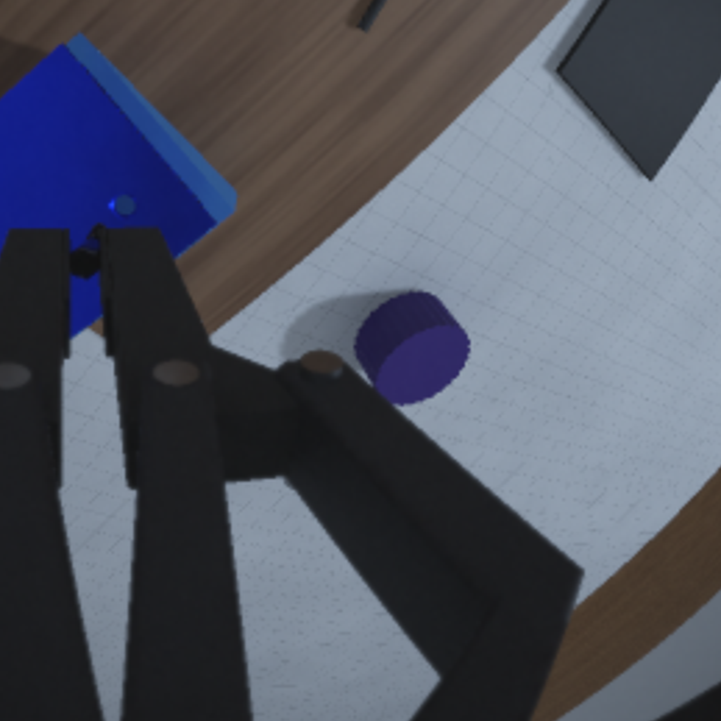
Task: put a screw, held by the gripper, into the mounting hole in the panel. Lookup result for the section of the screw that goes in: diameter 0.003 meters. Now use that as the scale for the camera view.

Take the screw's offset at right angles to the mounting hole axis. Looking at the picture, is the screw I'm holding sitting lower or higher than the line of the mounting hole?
lower

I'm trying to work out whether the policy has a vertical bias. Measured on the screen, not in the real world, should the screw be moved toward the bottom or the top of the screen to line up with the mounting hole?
Top

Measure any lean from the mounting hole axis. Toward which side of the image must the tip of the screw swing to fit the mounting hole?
Right
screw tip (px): [99, 230]
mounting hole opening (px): [123, 206]

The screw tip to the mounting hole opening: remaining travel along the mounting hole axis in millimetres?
Can't tell exactly from nearly end-on: roughly 7 to 23 mm. A side view would help.
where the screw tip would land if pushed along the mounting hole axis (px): [116, 214]
